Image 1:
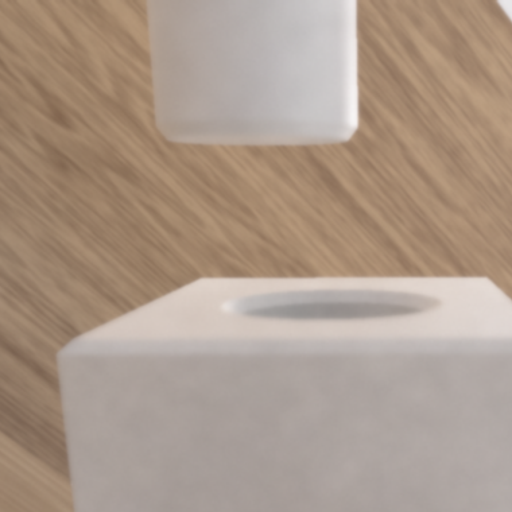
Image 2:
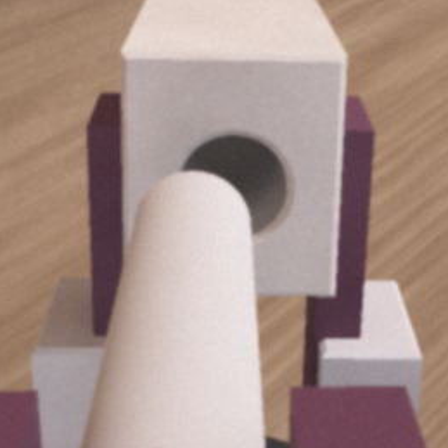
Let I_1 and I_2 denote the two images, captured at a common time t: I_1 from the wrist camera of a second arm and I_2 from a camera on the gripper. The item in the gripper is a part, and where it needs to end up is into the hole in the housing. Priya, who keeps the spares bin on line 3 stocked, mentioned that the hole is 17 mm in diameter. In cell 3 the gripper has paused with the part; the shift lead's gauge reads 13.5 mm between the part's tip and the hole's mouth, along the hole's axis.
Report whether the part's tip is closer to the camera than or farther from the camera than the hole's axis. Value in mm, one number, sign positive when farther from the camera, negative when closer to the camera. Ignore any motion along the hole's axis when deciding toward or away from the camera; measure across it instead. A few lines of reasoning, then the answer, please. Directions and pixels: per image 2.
Image 2: tip at (192,223), hole at (232,189)
Image 1: tip at (259,140), hole at (333,302)
Let g be the gap along the axis, d the offset away from image 2's camera, and s the offset to the right in image 2
s ≈ -5.8 mm
In image 2 it looks 4.7 mm out along the axis: 0.33 g + 0.94 d + 0.05 s = 4.7
In image 1 it looks 13.4 mm out along the axis: 0.99 g - 0.14 d - 0.01 s = 13.4
Solving: g = 13.6 mm, d = 0.5 mm
Final answer: 0.5

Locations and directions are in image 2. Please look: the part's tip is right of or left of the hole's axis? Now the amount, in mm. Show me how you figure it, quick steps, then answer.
Tip at (192,223), hole at (232,189)
Gap along the axis ≈ 13.5 mm
Pushed straight in, it lands at (195,192)
Its miss has a component of 37.5 px left
Scale that way ≈ 6.48 px/mm
Offset = 37.5 / 6.48 = 5.8 mm
Final answer: 5.8 mm left
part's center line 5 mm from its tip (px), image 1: (256,75)
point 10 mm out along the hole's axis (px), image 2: (233,212)
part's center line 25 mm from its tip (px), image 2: (186,299)
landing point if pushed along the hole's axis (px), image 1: (266,303)

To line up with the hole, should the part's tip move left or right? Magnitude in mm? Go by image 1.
5.8 mm right

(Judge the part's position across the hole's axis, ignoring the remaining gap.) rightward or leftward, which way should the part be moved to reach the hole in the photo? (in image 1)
rightward
